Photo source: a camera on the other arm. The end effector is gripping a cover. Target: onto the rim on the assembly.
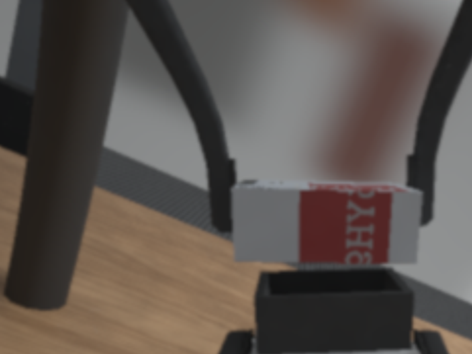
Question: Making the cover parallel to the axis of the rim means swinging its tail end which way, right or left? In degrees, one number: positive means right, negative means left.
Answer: -2
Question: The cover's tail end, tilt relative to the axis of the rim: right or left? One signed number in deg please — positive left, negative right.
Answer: -2
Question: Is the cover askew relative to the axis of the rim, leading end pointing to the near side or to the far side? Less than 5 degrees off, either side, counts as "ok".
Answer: ok
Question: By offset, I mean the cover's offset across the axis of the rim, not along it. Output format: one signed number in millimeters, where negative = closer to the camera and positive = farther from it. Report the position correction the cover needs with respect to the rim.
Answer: -4.7
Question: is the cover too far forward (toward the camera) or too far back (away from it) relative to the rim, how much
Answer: too far back, 4.7 mm
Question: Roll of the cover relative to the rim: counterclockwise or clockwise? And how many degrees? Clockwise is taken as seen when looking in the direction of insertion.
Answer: 1 degree clockwise
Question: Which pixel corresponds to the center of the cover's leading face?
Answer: (323, 250)
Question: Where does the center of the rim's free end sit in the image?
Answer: (330, 280)
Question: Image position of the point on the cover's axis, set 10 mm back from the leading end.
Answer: (323, 215)
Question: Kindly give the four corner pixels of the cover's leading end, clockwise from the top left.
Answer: (246, 239), (391, 241), (416, 264), (234, 262)
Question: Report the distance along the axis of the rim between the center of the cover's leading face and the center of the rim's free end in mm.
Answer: 7.7 mm
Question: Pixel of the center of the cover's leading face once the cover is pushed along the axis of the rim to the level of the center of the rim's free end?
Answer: (323, 276)
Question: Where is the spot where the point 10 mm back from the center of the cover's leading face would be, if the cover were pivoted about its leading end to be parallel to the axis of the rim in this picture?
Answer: (322, 215)
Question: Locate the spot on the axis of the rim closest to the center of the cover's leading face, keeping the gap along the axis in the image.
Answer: (330, 253)
